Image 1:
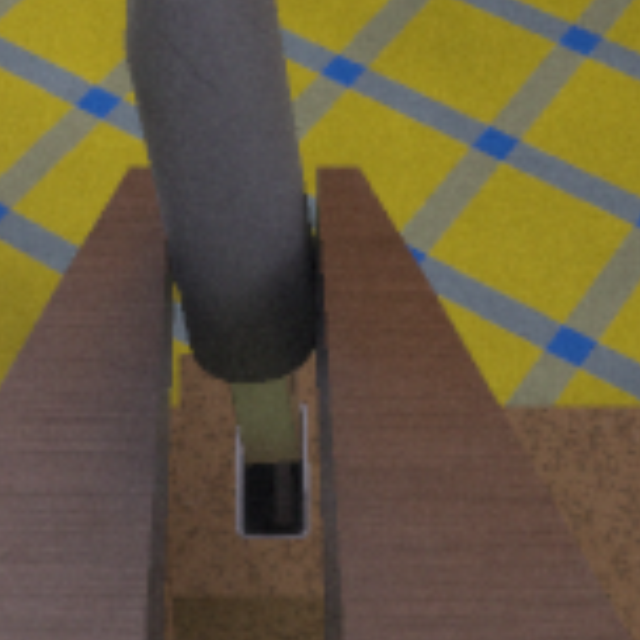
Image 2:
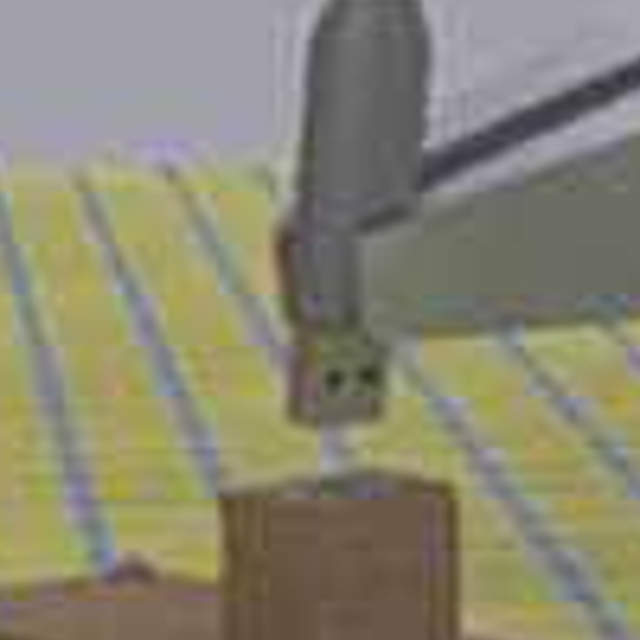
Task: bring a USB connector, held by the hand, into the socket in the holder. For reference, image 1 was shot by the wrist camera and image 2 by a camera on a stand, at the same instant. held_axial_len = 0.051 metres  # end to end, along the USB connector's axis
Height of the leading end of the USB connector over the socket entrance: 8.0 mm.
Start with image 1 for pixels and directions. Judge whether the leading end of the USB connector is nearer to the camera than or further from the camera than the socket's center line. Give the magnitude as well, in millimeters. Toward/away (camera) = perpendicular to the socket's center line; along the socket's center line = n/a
0.7 mm further
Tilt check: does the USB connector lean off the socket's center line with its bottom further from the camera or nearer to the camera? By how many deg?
2.5° further
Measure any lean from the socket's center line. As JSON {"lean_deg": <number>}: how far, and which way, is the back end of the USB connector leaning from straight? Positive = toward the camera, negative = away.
{"lean_deg": 2.5}
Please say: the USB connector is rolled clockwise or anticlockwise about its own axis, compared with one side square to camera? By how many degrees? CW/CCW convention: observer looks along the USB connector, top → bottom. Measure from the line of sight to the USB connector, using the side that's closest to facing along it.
8.3° clockwise
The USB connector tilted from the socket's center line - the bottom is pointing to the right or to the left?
right
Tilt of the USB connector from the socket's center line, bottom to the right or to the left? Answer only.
right
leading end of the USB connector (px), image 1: [272, 399]
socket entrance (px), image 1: [272, 468]
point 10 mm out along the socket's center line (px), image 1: [273, 390]
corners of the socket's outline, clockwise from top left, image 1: [241, 404], [302, 404], [305, 535], [241, 535]
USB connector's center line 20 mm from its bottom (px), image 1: [242, 239]
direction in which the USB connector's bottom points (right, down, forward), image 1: [0.12, 0.78, 0.61]
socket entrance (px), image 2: [339, 487]
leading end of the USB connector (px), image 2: [334, 420]
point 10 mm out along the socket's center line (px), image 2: [338, 402]
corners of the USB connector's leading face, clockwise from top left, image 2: [282, 419], [360, 411], [385, 420], [307, 428]
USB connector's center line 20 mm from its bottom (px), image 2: [350, 251]
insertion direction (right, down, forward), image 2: [-0.01, 0.98, 0.22]
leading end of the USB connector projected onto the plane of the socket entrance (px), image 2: [335, 487]
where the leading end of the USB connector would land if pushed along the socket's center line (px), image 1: [271, 461]
